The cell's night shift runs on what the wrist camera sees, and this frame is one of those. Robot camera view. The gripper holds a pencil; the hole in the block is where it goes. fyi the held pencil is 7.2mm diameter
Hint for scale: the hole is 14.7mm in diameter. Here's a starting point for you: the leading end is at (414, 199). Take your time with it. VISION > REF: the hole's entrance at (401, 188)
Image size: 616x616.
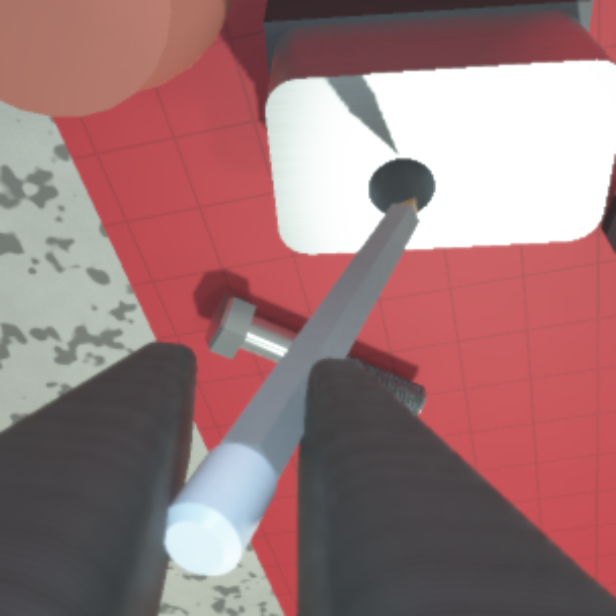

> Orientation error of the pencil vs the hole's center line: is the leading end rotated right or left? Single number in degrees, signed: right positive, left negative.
12
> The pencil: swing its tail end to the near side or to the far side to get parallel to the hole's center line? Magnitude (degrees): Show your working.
Leading end at (414, 199)
50 mm back along its center line: (356, 290)
If it were straight, that would be at (447, 368)
The difference has a component of 77.0 px to the near side
At about 5.15 px/mm, that's 77.0 / 5.15 = 15.0 mm
Its tail end leans asin(15.0 / 50) = 17° that way, so its leading end points to the far side
Answer: 17° to the far side
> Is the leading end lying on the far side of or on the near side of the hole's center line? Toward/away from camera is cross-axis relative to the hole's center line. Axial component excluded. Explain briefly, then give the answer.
Leading end at (414, 199), hole at (401, 188)
Gap along the axis ≈ 8.9 mm
Pushed straight in, it lands at (410, 178)
Its miss has a component of 8.1 px to the near side
Scale that way ≈ 4.07 px/mm
Offset = 8.1 / 4.07 = 2.0 mm
Answer: near side
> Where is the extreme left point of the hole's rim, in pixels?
(368, 195)
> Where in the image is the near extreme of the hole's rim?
(395, 158)
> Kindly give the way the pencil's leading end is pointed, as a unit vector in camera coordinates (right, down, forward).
[0.29, -0.37, 0.89]
